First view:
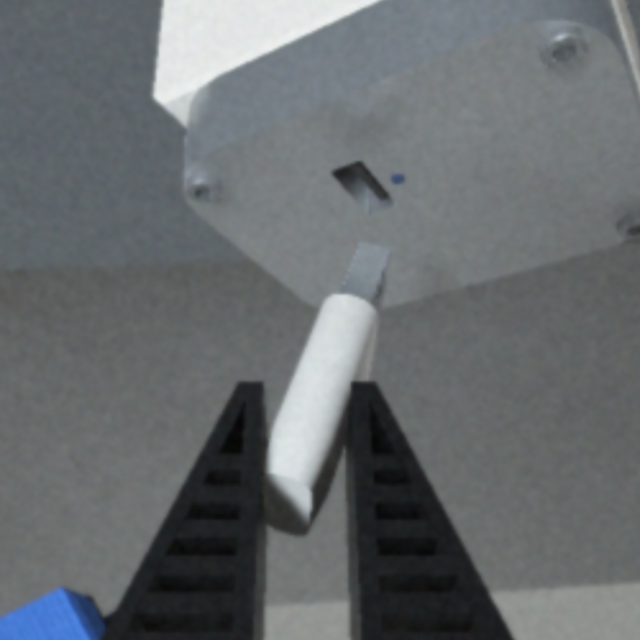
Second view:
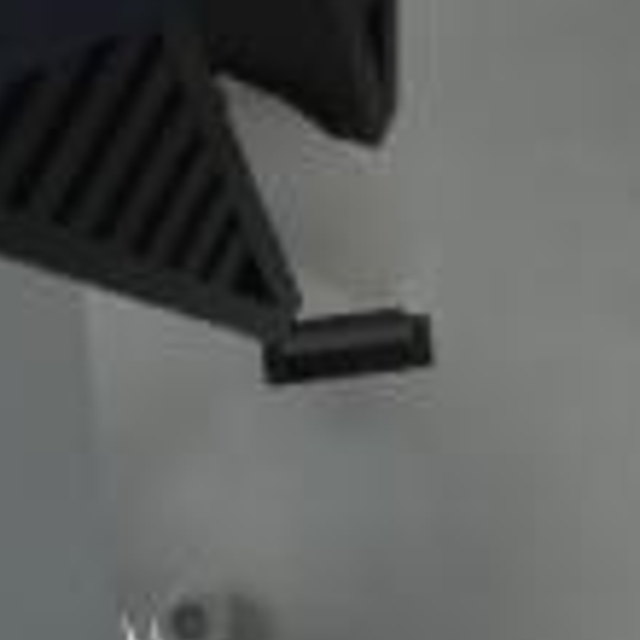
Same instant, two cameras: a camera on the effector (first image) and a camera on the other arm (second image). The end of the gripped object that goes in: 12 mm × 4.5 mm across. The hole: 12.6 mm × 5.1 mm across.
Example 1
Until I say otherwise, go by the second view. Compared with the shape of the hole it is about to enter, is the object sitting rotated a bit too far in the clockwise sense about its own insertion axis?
Yes
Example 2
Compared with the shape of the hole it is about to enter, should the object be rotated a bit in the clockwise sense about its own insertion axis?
No
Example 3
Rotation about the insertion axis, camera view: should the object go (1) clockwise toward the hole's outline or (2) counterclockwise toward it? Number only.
2
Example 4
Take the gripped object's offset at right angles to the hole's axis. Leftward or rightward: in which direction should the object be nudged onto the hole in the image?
Leftward
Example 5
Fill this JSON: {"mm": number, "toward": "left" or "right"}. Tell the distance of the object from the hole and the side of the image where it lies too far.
{"mm": 1.3, "toward": "right"}
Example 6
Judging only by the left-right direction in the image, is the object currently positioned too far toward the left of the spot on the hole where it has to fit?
No
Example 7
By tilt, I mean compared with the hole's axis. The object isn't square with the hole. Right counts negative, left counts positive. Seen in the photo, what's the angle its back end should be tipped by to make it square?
-19°
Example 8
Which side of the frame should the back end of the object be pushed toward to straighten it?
Right
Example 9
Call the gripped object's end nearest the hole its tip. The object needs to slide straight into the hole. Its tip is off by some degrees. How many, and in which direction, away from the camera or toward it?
10 degrees, away from the camera.
